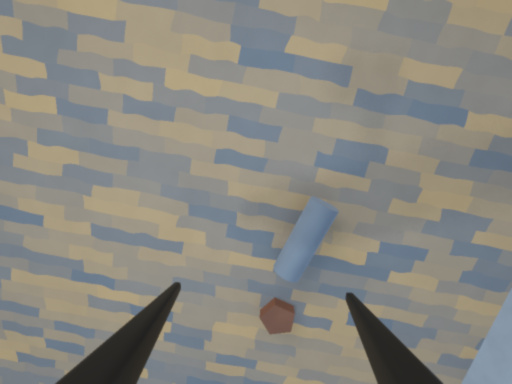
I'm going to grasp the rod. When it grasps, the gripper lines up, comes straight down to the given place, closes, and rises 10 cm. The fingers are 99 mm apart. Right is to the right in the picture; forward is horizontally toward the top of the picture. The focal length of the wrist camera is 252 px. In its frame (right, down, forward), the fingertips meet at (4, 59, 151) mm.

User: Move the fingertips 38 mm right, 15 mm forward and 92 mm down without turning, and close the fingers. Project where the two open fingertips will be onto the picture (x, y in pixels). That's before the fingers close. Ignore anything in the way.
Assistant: (252, 213) and (359, 218)

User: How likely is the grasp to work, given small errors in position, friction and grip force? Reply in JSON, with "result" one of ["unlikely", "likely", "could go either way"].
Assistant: {"result": "likely"}
